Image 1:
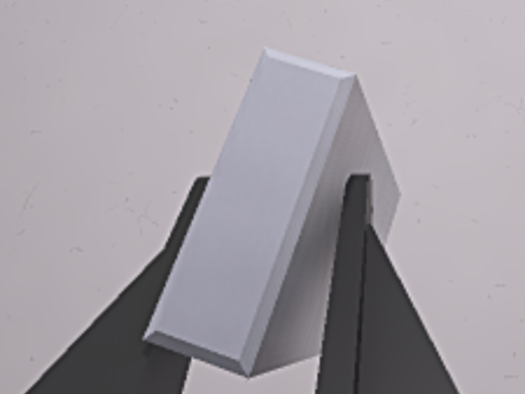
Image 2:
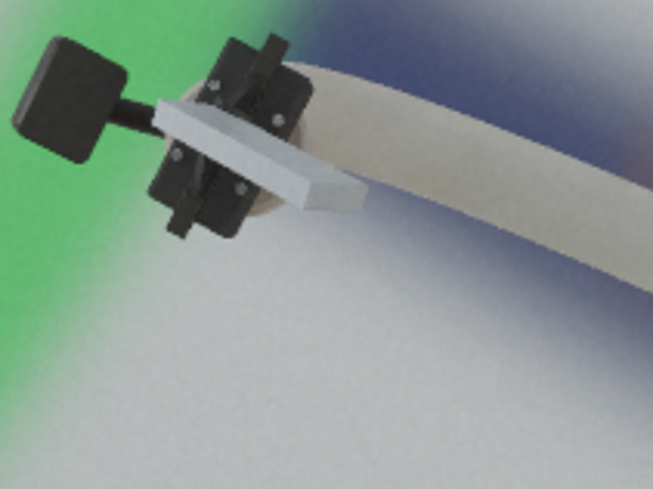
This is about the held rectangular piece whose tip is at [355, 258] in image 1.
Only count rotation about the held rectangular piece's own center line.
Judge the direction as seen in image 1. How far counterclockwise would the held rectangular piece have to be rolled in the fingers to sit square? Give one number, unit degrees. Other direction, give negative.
18

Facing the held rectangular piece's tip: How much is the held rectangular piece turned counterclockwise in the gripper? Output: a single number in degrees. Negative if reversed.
18

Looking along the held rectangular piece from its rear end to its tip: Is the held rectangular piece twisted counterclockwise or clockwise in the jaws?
clockwise
